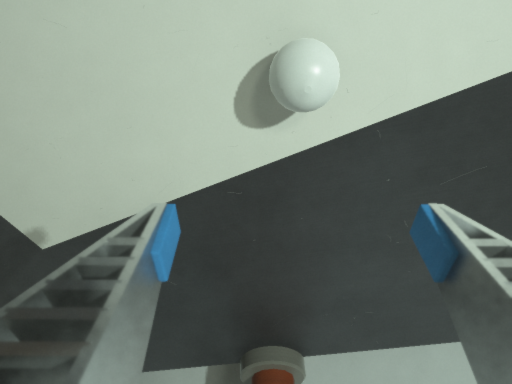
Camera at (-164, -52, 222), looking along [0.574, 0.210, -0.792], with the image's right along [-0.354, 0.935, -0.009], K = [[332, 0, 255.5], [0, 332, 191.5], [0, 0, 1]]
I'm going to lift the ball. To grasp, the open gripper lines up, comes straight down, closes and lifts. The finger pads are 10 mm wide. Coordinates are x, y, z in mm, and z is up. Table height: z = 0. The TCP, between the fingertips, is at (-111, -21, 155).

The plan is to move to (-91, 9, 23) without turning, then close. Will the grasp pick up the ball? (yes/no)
no
